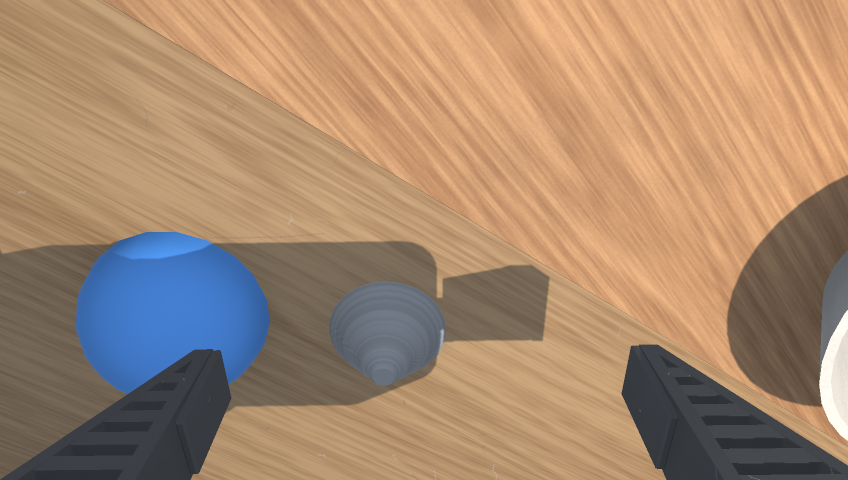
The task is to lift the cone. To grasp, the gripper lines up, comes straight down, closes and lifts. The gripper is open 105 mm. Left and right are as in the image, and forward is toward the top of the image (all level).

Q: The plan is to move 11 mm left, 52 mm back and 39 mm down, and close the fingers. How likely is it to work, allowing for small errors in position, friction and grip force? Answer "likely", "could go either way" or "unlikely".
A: unlikely

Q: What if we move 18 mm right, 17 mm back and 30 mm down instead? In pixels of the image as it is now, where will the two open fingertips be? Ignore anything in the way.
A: [319, 351] and [641, 347]

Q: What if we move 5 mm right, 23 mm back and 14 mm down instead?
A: [271, 401] and [614, 397]

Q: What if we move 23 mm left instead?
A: [139, 374] and [538, 369]

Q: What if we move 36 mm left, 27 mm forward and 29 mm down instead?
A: [119, 234] and [483, 230]

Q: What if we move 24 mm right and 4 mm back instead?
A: [320, 386] and [713, 381]

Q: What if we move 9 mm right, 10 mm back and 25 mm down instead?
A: [286, 345] and [623, 341]
